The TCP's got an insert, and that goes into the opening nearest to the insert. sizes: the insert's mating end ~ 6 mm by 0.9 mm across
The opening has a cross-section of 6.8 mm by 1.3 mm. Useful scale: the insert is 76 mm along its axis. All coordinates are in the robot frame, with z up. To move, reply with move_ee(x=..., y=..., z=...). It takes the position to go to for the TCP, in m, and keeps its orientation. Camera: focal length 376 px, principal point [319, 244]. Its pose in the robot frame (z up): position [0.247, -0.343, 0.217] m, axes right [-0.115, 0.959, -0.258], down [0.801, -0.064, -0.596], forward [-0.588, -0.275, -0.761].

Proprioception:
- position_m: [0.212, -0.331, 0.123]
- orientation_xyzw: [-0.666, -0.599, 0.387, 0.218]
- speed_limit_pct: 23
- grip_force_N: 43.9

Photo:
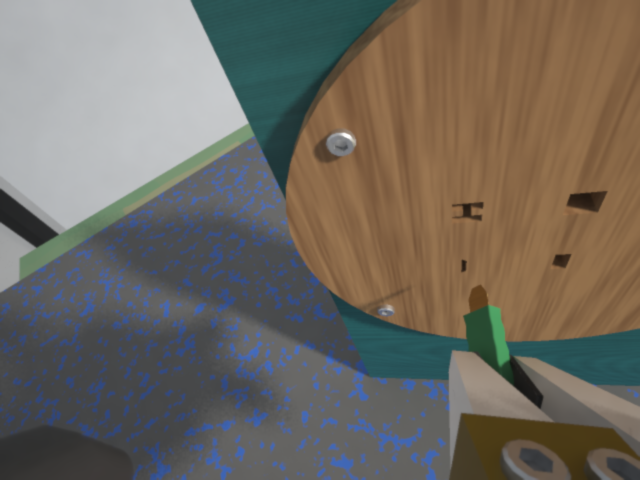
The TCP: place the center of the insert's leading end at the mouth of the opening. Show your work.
Now at [0.212, -0.331, 0.123]
Move by [-0.008, -0.002, -0.002]
x: 0.212 - 0.008 = 0.204
y: -0.331 - 0.002 = -0.333
z: 0.123 - 0.002 = 0.121
Answer: move_ee(x=0.204, y=-0.333, z=0.121)

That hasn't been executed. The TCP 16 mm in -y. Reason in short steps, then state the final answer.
Now at [0.212, -0.331, 0.123]
Move by [0.000, -0.016, 0.000]
x: 0.212 + 0.000 = 0.212
y: -0.331 - 0.016 = -0.347
z: 0.123 + 0.000 = 0.123
Answer: move_ee(x=0.212, y=-0.347, z=0.123)
